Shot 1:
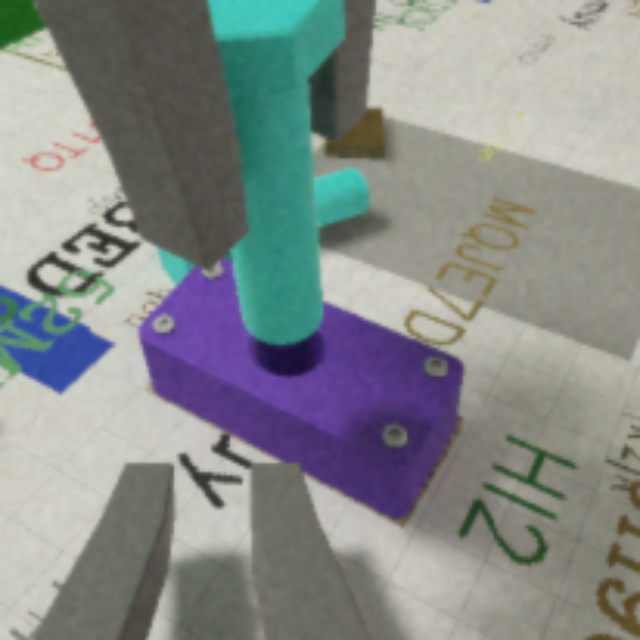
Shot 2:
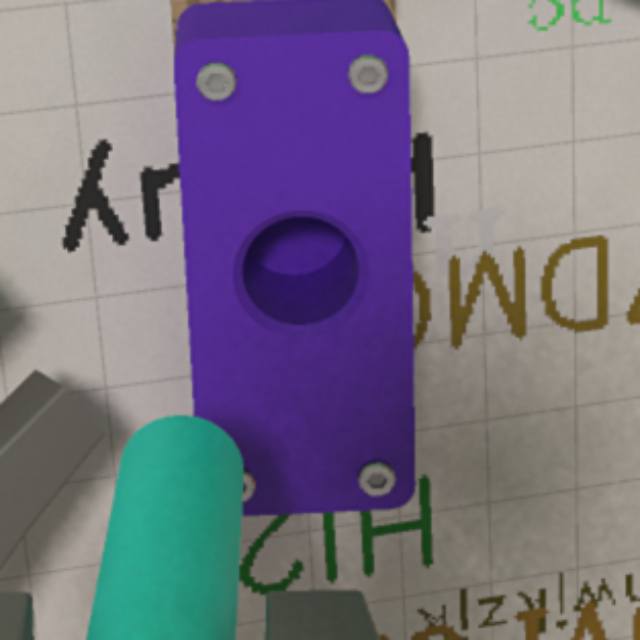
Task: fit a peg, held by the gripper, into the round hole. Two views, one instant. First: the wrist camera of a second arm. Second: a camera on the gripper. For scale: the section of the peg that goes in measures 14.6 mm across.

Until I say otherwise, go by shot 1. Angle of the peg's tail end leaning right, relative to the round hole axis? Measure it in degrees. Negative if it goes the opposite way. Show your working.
Tip at [282, 311]
50 mm back along its center line: [254, 82]
If it were straight, that would be at [263, 74]
The difference has a component of 9.4 px left
At about 7.3 px/mm, that's 9.4 / 7.3 = 1.3 mm
Its tail end leans asin(1.3 / 50) = 1° that way, so its tip points right
=> -1

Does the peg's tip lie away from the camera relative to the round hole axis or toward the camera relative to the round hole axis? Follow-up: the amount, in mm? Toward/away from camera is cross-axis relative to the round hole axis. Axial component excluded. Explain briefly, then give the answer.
Shot 1: tip at [282, 311], round hole at [289, 344]
Shot 2: tip at [181, 471], round hole at [301, 274]
Let g be the gap along the axis, d the offset away from shot 1's camera, and s the offset to the right in shot 1
s ≈ -0.8 mm
In shot 1 it looks 5.9 mm out along the axis: 0.62 g + 0.78 d = 5.9
In shot 2 it looks 20.8 mm out along the axis: 0.38 g - 0.46 d + 0.81 s = 20.8
Solving: g = 33.4 mm, d = -19.0 mm
=> Toward, 19.0 mm

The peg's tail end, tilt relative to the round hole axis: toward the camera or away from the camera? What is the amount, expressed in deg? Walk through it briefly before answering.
If it were straight, the peg would be seen about 41° from end-on
It's seen about 39° from end-on
Its tail end leans 41 - 39 = 2° toward the camera, so its tip points away from the camera
=> Toward, 2°
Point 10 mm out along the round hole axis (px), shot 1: [287, 315]
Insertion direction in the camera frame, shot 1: [0.08, 0.71, 0.70]
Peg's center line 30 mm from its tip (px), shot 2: [164, 617]
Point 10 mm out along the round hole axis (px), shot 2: [305, 303]
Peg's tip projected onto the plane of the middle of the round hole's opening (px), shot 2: [185, 351]
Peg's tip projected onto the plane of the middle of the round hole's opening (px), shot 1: [291, 417]

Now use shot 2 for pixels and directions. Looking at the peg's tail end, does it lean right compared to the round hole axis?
No

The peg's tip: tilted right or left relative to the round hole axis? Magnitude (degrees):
Right, 2°
